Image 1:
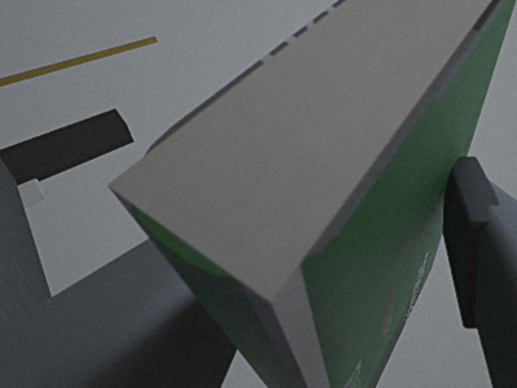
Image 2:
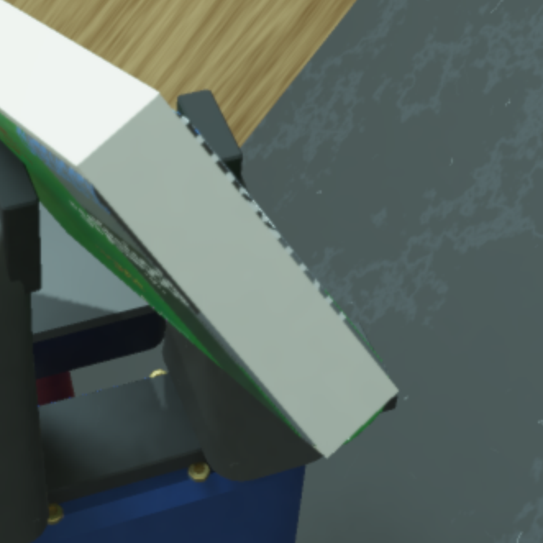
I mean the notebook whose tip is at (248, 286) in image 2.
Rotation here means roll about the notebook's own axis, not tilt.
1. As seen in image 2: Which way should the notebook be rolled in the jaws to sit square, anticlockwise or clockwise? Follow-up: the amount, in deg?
29° clockwise
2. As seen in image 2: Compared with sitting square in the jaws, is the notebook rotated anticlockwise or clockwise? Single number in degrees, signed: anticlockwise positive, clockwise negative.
+29
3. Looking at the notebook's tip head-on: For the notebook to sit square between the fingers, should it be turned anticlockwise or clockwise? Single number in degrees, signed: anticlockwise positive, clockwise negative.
-29
